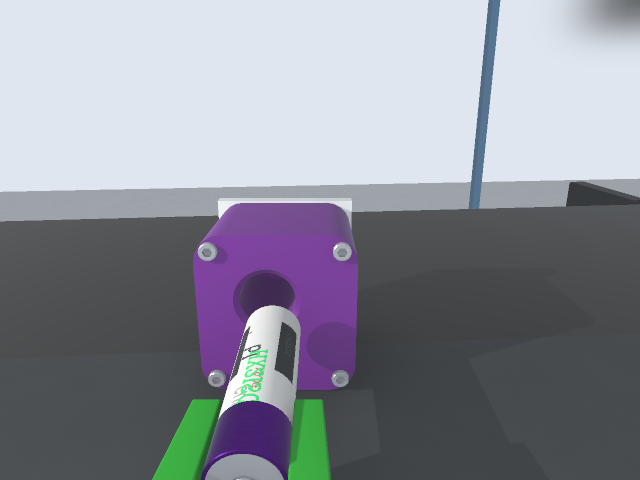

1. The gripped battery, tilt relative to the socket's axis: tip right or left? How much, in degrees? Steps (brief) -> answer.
Tip at (273, 329)
50 mm back along its center line: (254, 435)
If it were straight, that would be at (253, 431)
The difference has a component of 1.3 px right
At about 4.27 px/mm, that's 1.3 / 4.27 = 0.3 mm
Its rear end leans asin(0.3 / 50) = 0° that way
So: 0°
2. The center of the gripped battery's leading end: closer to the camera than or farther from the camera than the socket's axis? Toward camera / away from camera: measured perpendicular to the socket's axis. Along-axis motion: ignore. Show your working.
Tip at (273, 329), socket at (266, 301)
Gap along the axis ≈ 9.3 mm
Pushed straight in, it lands at (275, 317)
Its miss has a component of 13.4 px farther from the camera
Scale that way ≈ 2.59 px/mm
Offset = 13.4 / 2.59 = 5.2 mm
So: farther
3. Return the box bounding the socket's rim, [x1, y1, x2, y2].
[238, 275, 295, 326]
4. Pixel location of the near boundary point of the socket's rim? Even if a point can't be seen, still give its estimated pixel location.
(272, 275)
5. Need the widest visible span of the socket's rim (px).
57
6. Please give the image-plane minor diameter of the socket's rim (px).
51
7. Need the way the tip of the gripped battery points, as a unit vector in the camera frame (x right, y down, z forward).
[0.00, -0.32, 0.95]
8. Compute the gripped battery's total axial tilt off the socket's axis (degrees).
1
